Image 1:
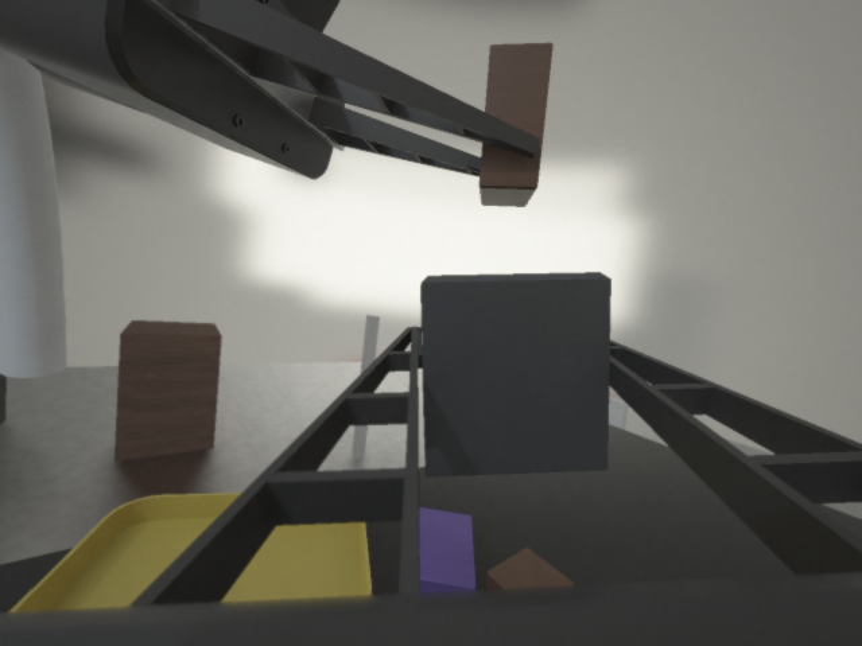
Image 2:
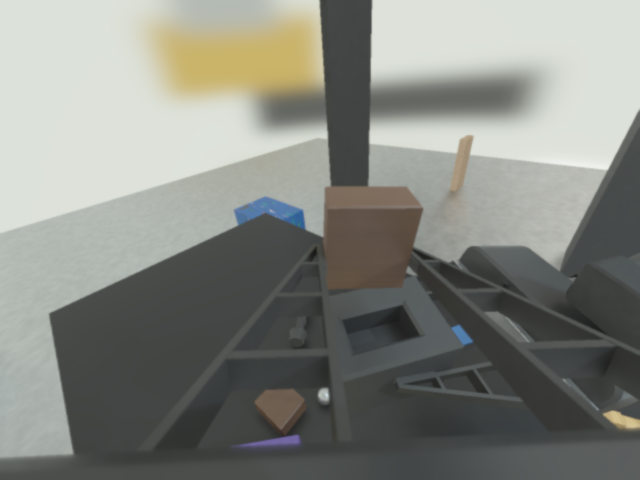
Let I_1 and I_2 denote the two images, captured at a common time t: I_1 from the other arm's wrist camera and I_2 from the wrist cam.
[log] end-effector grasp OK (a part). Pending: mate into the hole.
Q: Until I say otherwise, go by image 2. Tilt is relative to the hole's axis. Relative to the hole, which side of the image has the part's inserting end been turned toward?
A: Left
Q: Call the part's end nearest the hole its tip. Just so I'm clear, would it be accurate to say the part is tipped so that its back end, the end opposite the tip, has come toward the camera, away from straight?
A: No
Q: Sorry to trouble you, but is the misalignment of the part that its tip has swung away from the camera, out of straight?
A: No
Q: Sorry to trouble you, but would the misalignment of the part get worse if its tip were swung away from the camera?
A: No
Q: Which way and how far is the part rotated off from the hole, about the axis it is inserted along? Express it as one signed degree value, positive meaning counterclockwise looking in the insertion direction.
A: -11.1°
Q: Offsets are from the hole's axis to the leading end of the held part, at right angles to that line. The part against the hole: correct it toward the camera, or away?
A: toward the camera
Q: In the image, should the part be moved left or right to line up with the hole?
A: Right
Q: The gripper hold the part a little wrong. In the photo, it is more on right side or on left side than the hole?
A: Left side
